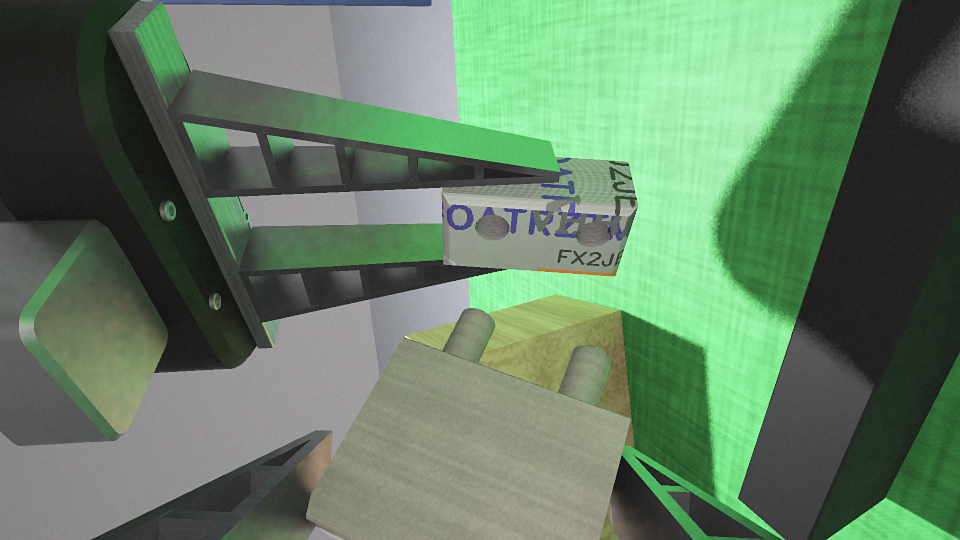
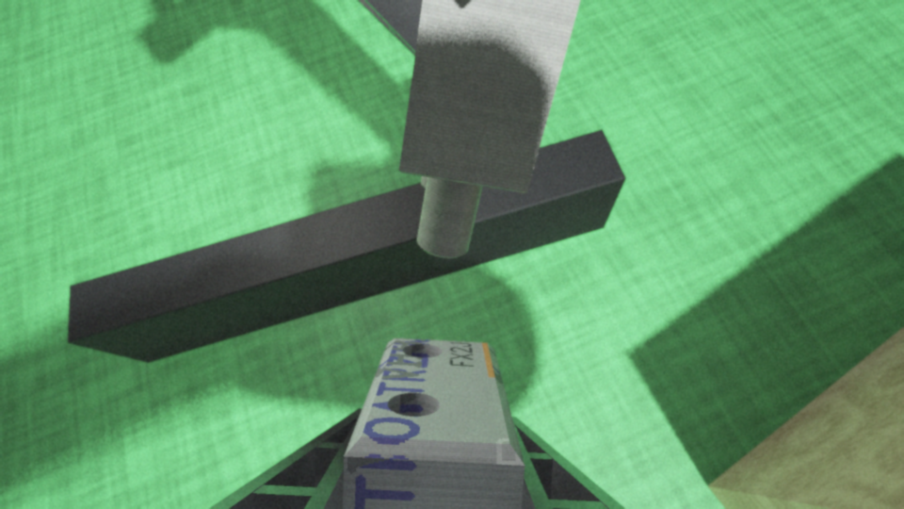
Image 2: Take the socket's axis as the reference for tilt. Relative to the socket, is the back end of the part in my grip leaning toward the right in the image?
Yes
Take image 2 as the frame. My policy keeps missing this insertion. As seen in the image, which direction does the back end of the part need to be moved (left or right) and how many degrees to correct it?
Left, 7 degrees
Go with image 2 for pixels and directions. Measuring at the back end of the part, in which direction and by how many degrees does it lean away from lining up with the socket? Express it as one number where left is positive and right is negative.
-7°
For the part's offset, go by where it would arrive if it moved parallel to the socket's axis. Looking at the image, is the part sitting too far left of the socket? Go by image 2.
No
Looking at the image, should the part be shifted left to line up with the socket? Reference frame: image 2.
Yes
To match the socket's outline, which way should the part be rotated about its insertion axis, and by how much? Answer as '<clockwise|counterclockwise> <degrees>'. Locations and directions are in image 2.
clockwise 4
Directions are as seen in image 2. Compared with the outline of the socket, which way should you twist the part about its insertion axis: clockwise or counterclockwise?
Twist it clockwise.
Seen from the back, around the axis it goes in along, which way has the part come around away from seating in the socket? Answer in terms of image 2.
Counterclockwise
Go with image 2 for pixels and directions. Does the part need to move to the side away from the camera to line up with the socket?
Yes
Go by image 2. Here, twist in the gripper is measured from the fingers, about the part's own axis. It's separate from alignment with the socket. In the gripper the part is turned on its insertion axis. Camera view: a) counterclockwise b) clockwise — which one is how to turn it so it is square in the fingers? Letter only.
b
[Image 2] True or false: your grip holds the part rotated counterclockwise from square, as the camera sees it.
True
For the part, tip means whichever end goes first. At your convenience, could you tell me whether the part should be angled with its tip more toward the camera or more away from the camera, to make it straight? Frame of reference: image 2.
Toward
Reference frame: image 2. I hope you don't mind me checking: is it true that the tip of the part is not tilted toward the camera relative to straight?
Yes
